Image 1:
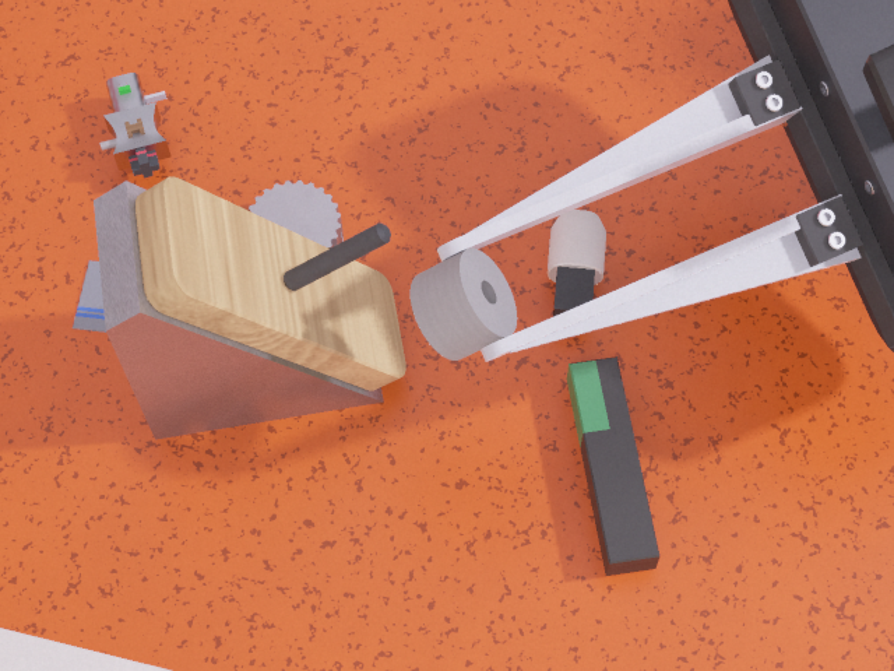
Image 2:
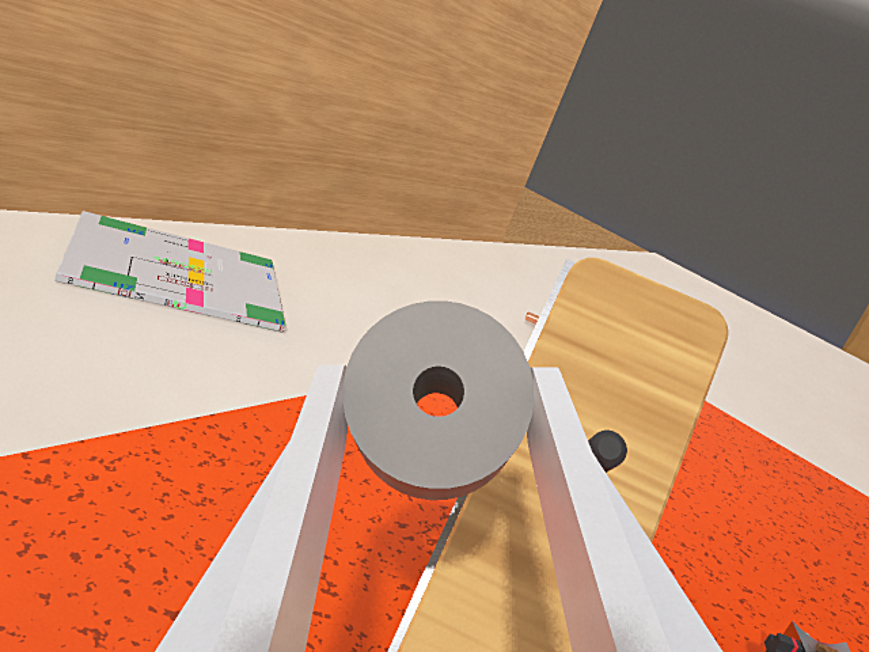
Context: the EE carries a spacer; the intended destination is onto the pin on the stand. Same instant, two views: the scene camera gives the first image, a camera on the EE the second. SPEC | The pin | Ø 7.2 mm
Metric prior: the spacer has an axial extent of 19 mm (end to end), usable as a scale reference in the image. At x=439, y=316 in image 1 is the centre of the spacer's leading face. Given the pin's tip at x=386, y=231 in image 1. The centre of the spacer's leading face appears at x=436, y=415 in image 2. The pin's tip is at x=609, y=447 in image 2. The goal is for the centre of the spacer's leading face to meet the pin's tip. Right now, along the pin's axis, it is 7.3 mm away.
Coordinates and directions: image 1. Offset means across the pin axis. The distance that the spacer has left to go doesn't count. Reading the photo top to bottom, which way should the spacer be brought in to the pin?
Toward the top
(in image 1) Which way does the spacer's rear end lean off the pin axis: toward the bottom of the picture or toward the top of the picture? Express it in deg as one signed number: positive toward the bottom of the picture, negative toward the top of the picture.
0
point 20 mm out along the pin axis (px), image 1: x=436, y=205
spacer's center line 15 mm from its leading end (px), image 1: x=477, y=298
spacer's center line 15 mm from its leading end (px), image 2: x=438, y=397
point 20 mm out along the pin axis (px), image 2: x=636, y=429
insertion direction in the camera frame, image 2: [-0.01, 0.30, 0.95]
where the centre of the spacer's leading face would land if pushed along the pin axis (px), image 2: x=435, y=422
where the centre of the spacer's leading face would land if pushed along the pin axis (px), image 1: x=420, y=325
